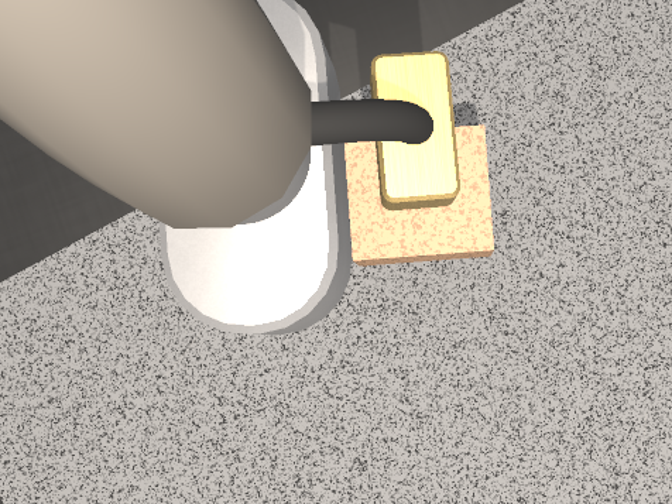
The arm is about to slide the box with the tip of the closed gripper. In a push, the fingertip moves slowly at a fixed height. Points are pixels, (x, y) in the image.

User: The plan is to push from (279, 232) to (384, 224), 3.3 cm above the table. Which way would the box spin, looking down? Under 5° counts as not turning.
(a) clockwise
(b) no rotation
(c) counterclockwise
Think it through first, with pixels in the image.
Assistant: In the image, it goes mostly right.
The center of mass is at (419, 197).
The push's line passes below the center of mass.
Pushing right, below the center of mass, turns it counterclockwise.
Answer: c
